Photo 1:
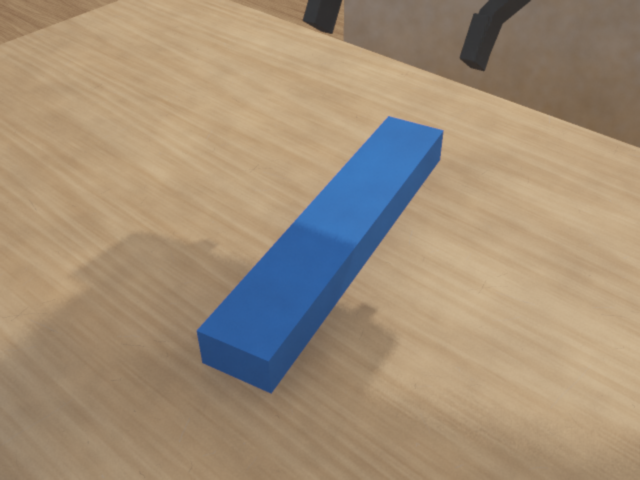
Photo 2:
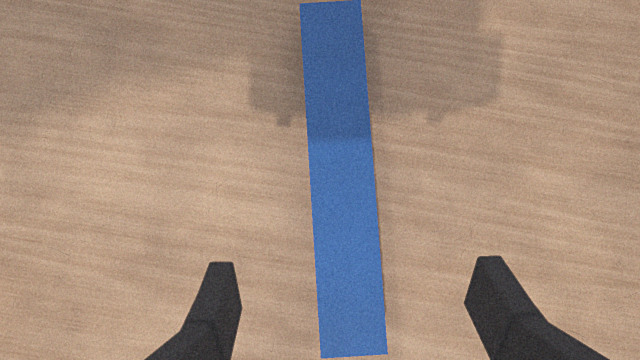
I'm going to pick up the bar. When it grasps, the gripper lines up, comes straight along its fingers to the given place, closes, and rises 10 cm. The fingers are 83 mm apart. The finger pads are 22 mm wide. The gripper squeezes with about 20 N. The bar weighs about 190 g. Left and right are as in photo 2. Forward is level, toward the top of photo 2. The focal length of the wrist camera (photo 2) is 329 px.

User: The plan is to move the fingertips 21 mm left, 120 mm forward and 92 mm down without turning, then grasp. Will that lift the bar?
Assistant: Yes

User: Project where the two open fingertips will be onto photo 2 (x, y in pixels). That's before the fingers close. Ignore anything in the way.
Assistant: (244, 69) and (368, 66)
